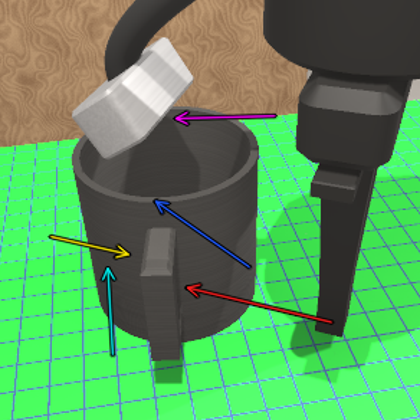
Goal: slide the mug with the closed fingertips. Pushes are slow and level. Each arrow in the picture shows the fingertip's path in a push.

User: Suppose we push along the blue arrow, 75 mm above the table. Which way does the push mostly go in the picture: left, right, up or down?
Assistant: left

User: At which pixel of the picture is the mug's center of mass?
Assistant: (171, 240)

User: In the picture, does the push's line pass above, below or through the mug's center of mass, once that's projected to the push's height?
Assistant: Below it

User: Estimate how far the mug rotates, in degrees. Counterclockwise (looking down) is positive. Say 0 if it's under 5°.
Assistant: -15
